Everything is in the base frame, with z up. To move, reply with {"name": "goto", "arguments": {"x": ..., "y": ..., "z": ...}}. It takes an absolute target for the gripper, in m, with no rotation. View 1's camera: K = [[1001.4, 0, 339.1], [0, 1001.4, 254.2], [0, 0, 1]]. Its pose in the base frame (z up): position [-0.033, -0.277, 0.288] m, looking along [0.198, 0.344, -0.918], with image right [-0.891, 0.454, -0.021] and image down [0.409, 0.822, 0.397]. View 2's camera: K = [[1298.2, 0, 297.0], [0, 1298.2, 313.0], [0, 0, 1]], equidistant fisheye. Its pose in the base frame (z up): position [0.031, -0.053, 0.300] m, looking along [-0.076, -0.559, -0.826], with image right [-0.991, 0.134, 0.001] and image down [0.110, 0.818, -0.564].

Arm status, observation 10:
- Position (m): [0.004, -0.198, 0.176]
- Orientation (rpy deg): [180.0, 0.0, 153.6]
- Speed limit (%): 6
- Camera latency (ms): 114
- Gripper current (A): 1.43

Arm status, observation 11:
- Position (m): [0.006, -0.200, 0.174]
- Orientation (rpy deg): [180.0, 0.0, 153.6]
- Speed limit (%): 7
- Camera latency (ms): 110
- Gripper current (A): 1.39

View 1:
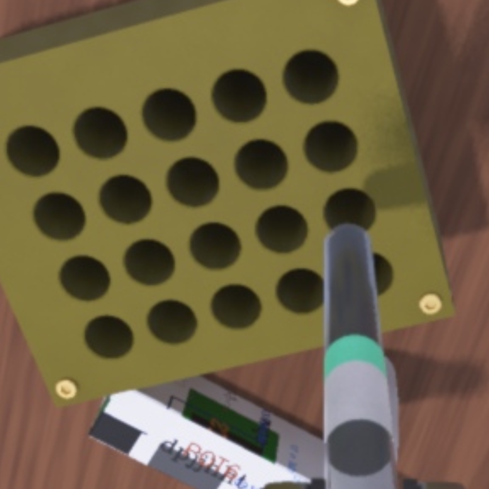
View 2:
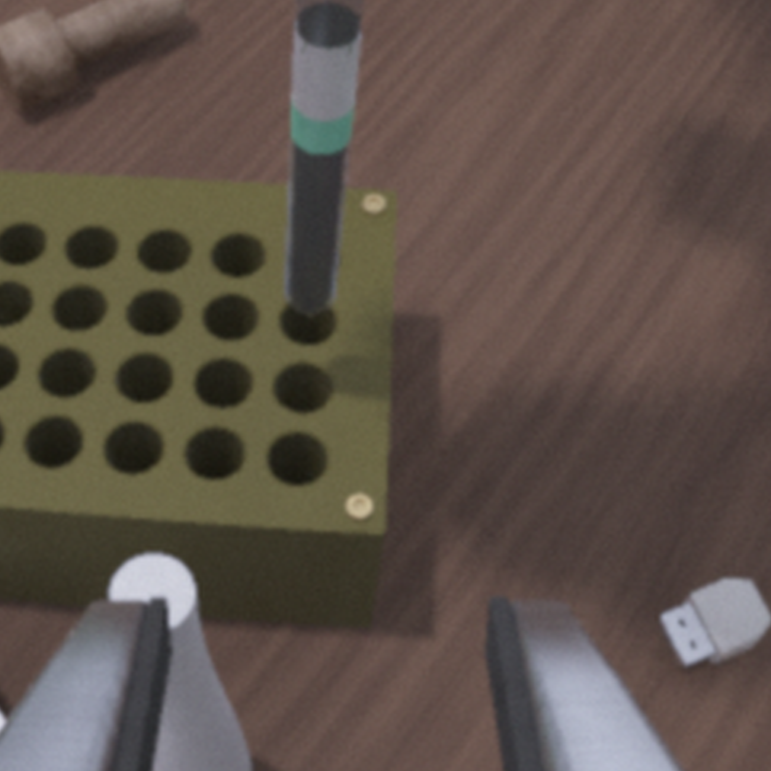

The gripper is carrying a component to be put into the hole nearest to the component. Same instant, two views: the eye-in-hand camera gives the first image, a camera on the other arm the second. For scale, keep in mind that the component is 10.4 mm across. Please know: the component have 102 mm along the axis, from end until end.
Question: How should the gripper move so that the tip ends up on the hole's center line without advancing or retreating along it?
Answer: {"name": "goto", "arguments": {"x": 0.008, "y": -0.196, "z": 0.174}}

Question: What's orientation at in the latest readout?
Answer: [180.0, 0.0, 153.6]

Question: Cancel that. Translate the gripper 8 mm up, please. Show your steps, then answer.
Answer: Now at [0.006, -0.200, 0.174]
Move by [0.000, 0.000, 0.008]
x: 0.006 + 0.000 = 0.006
y: -0.200 + 0.000 = -0.200
z: 0.174 + 0.008 = 0.182
=> {"name": "goto", "arguments": {"x": 0.006, "y": -0.200, "z": 0.182}}
